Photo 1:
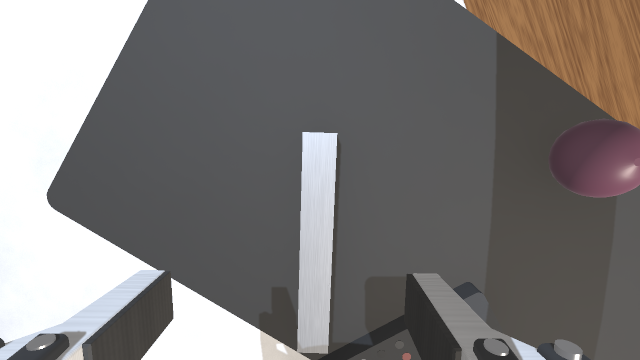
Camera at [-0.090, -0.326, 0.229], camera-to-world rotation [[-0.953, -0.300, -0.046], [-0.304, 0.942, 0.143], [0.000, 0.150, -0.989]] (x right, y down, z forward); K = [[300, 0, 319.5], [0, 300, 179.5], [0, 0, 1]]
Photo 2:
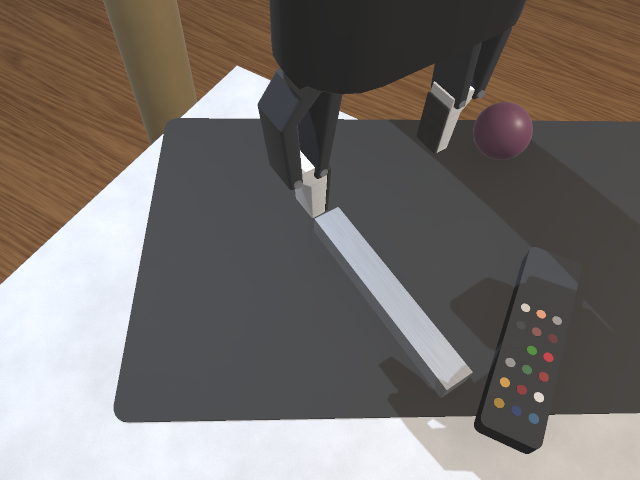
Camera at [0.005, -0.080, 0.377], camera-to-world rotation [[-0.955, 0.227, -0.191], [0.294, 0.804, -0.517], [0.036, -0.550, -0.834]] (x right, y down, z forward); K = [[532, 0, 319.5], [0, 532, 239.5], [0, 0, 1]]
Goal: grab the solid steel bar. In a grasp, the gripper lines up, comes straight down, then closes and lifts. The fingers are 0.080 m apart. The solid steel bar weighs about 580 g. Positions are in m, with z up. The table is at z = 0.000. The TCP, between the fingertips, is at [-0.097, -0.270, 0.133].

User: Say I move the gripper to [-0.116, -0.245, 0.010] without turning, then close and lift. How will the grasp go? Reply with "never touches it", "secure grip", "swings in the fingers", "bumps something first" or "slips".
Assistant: secure grip

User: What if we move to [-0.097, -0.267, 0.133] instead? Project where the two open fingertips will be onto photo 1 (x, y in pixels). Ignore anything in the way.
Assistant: [170, 301] and [401, 304]

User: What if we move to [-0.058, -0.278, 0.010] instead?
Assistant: [204, 181] and [312, 183]
